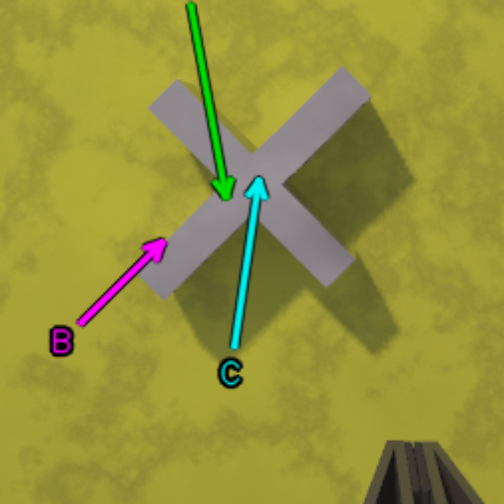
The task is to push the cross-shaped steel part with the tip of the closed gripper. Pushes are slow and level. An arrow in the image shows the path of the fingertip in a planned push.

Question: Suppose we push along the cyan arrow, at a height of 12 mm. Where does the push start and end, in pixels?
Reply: From [234, 346] to [258, 180]

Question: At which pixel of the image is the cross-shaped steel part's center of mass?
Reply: [257, 182]

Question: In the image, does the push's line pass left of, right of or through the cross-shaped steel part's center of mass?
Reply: Through it

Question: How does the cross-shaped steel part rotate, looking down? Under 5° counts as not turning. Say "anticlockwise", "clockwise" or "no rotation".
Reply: no rotation
